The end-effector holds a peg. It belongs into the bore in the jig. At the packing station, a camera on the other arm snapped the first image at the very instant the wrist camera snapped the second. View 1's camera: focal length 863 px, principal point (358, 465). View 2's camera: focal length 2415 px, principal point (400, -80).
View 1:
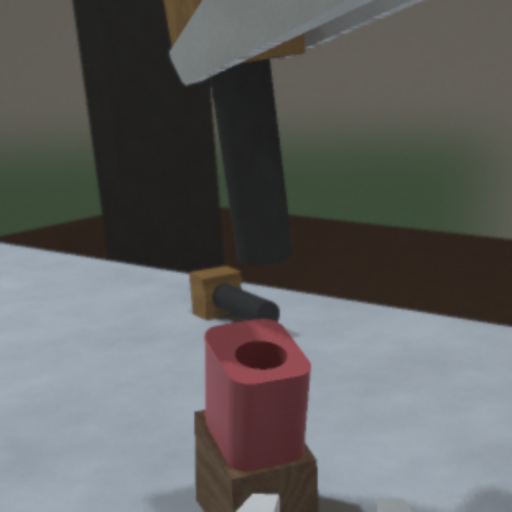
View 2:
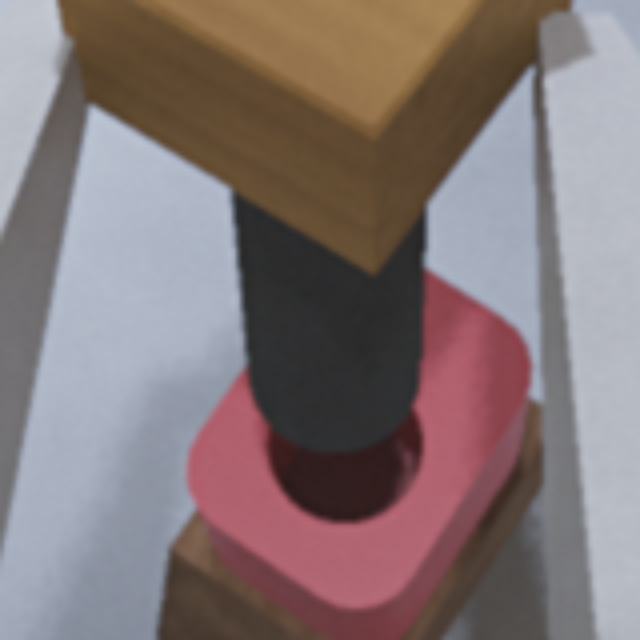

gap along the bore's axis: 0.035 m

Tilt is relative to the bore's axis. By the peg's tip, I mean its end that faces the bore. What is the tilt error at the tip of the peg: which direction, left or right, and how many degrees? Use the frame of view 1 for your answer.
Right, 10°

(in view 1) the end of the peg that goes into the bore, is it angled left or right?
right
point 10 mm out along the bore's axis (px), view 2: (342, 424)
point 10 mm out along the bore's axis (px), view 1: (262, 328)

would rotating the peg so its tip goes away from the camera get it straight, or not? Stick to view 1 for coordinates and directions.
yes

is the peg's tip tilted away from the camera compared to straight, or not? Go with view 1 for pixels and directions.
no
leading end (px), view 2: (334, 370)
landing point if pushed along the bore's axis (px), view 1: (261, 355)
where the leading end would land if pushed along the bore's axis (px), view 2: (345, 446)
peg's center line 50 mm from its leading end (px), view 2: (326, 87)
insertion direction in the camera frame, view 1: [-0.10, 0.77, 0.63]
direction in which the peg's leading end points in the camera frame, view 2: [-0.01, 0.59, 0.80]
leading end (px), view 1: (265, 255)
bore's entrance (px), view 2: (345, 444)
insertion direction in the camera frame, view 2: [0.01, 0.41, 0.91]
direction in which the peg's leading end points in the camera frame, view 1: [0.08, 0.84, 0.54]

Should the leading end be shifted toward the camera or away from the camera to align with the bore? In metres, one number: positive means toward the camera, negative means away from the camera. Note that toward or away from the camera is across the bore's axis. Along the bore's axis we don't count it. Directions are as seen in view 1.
0.000
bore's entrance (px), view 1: (261, 354)
